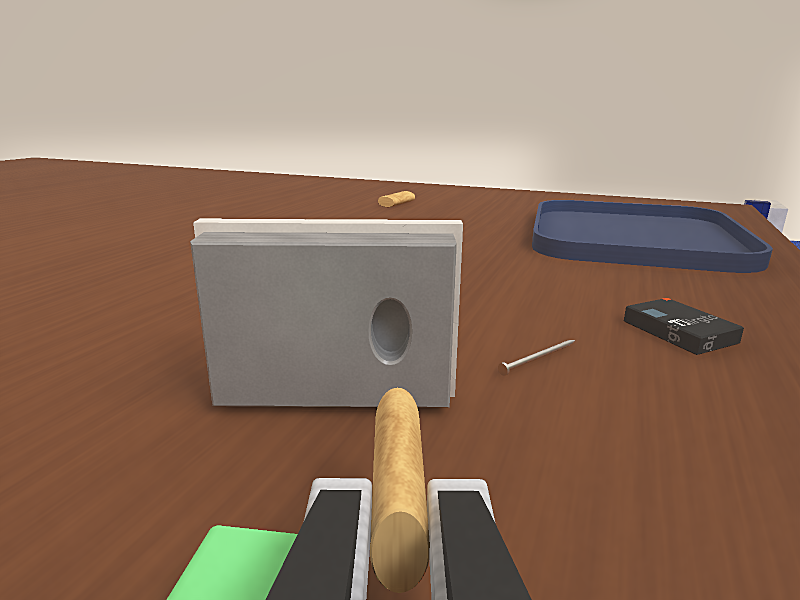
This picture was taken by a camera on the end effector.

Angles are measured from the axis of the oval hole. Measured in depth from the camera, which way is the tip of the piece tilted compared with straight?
Toward the camera

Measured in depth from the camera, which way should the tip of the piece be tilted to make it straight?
Away from the camera

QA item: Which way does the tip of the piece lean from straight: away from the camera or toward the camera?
The tip leans 2.0° toward the camera.

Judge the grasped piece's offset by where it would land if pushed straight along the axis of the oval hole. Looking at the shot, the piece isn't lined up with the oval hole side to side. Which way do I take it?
Left

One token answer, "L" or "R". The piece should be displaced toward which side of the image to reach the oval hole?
L

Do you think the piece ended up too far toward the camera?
No

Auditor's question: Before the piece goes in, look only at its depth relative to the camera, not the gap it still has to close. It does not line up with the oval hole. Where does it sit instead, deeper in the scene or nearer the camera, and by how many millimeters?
Deeper in the scene, 3 mm

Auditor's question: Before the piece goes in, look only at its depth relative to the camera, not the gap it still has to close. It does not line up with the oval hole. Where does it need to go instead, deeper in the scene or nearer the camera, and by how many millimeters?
Nearer the camera, 3 mm
